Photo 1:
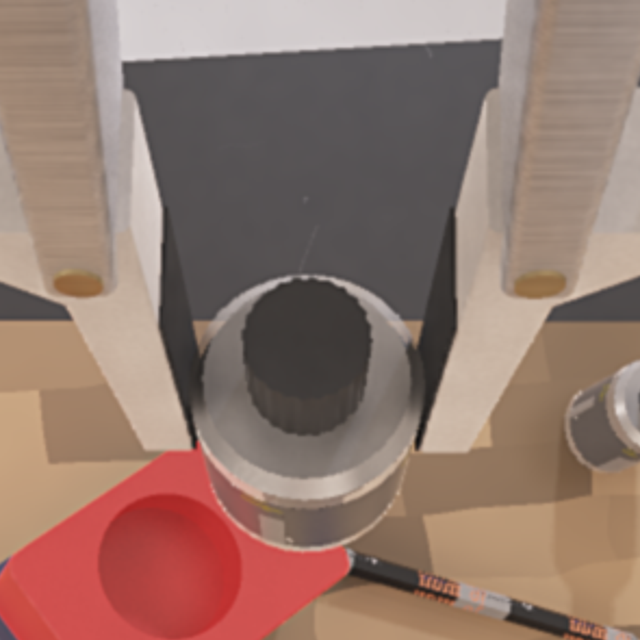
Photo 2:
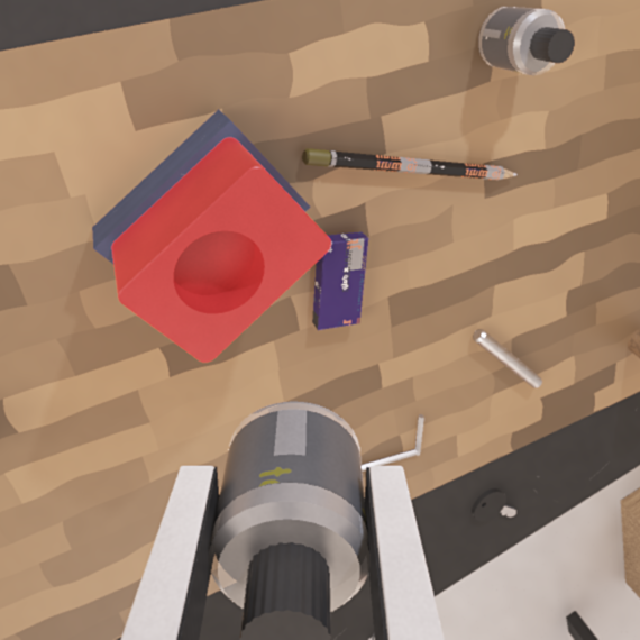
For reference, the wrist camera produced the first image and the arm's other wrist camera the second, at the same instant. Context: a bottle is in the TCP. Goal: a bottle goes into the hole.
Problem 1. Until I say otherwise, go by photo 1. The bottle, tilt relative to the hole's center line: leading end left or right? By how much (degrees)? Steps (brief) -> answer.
Leading end at [305, 458]
30 mm back along its center line: [306, 380]
If it were straight, that would be at [392, 394]
The difference has a component of 79.5 px left
At about 7.38 px/mm, that's 79.5 / 7.38 = 10.8 mm
Its rear end leans asin(10.8 / 30) = 21° that way, so its leading end points right
=> Right, 21°

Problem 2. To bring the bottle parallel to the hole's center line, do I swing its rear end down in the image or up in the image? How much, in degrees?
Down, 2°
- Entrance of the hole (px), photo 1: [171, 565]
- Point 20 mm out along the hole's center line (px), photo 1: [195, 548]
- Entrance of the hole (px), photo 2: [220, 273]
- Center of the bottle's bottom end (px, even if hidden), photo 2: [294, 448]
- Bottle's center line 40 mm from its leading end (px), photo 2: [286, 626]
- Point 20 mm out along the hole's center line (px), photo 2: [233, 300]
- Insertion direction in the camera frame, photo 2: [-0.36, -0.35, 0.86]
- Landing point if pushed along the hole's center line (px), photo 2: [214, 274]
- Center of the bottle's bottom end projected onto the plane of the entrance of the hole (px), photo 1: [163, 565]

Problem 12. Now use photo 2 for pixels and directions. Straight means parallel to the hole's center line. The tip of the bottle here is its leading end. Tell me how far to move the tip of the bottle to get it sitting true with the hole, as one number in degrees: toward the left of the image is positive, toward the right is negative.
19°
